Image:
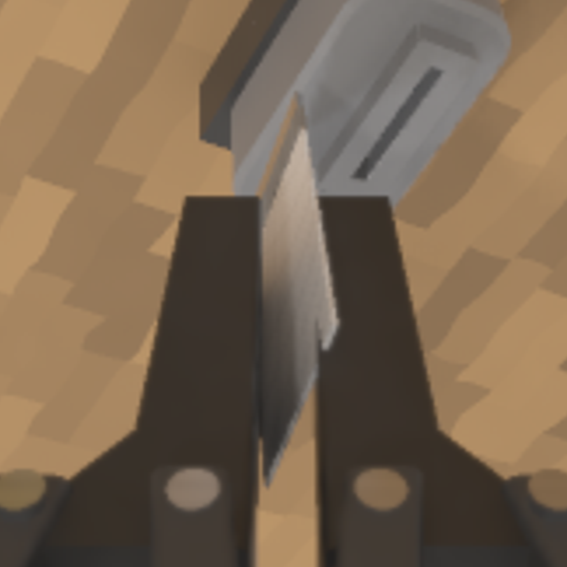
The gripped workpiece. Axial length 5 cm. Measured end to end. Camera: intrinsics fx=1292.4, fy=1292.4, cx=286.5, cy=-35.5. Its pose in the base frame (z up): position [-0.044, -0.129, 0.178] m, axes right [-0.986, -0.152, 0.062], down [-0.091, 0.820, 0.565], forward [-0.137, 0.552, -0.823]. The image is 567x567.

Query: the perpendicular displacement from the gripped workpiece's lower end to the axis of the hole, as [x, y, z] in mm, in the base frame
[-18.9, -0.8, 0.0]
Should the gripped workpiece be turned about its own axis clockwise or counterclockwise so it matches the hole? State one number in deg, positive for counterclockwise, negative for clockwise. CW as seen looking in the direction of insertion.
-8
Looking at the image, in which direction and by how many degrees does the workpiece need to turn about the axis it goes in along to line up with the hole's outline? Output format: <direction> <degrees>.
clockwise 8
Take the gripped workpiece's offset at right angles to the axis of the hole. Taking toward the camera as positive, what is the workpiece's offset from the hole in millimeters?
4.4 mm
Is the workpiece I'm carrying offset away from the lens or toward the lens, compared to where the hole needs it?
It's offset toward the lens.
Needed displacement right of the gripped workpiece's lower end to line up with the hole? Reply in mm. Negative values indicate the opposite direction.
18.4
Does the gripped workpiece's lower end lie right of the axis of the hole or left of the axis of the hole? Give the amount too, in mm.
left, 18.4 mm
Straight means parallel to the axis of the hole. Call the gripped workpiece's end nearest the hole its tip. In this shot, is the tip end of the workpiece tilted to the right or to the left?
It's tilted to the left.
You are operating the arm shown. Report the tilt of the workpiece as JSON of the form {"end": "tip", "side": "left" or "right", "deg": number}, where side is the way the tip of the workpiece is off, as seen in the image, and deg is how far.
{"end": "tip", "side": "left", "deg": 2}
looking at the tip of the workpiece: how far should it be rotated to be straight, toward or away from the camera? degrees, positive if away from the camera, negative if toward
-12°
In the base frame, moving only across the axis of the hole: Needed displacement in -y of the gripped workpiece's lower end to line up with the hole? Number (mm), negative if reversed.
0.8
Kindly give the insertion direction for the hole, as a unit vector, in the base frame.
[0.00, 0.00, -1.00]
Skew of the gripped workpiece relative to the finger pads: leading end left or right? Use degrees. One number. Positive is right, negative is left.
-4
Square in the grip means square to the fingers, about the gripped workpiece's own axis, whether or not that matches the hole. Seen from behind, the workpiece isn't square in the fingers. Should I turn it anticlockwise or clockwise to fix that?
anticlockwise
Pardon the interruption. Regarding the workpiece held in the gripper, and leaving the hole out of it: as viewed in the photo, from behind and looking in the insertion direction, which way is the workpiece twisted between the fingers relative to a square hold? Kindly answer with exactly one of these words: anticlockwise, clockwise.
clockwise
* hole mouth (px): (396, 126)
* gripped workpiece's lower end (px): (272, 159)
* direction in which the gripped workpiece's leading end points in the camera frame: [-0.07, -0.38, 0.92]
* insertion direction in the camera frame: [-0.06, -0.57, 0.82]
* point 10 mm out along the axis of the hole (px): (406, 173)
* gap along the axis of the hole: 8.1 mm
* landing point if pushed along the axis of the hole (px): (269, 121)
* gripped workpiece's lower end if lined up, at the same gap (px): (404, 164)
